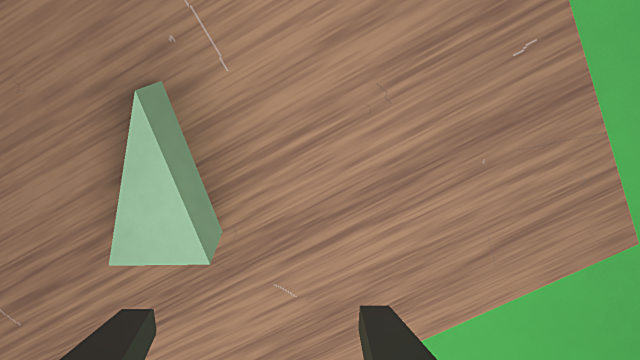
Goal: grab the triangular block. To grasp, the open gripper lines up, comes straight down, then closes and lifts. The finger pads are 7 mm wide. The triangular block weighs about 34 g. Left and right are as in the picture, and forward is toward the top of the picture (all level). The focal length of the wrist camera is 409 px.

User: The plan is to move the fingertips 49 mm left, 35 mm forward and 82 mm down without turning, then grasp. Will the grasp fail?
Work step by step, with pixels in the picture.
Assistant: Open fingertips: [84, 105] and [209, 106]
Their height above the table: 11 mm
Way in: clear.
The fingers overlap it by 17 mm from their tips.
Width at the pads: 6 mm
Once gripped, the pads press on it about 15° from head-on.
Weight: about 34 g
Center of mass: [163, 198], 37 mm horizontally from the middle of where it's gripped
The pads can hold that.
Answer: No.
